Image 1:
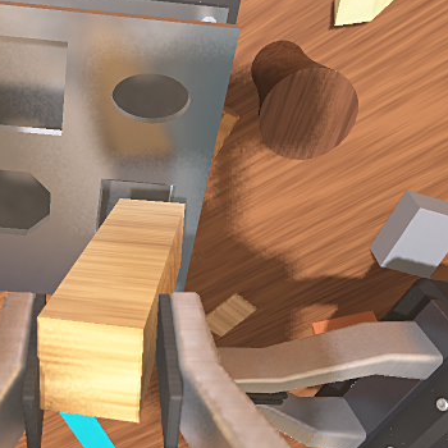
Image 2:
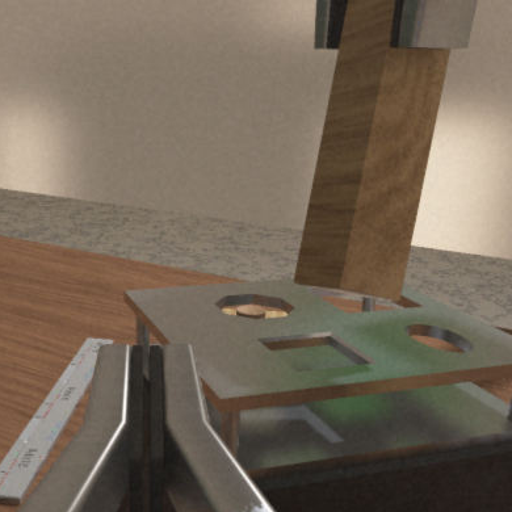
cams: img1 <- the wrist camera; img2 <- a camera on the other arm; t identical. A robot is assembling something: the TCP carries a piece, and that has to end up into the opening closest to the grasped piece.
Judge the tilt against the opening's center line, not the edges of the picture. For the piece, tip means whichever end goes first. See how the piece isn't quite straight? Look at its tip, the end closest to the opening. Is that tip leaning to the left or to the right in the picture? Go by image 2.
Left

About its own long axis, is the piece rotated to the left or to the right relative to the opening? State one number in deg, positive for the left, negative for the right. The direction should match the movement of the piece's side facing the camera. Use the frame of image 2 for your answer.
-6

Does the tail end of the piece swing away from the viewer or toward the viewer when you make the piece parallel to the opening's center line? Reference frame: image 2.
toward
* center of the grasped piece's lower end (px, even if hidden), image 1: (150, 231)
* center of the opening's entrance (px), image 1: (134, 213)
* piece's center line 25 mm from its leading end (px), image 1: (139, 257)
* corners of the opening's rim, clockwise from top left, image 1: (103, 181), (172, 187), (162, 244), (97, 239)
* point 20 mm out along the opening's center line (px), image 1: (136, 246)
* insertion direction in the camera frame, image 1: [0.00, -0.59, 0.81]
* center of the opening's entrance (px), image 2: (315, 350)
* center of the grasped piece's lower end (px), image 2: (344, 292)
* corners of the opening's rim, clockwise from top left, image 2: (260, 339), (330, 332), (373, 361), (297, 370)
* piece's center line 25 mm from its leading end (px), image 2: (362, 202)
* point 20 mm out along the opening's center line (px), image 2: (322, 283)
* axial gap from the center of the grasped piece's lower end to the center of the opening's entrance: 18 mm
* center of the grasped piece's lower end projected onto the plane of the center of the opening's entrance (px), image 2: (338, 353)
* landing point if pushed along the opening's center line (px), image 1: (147, 202)
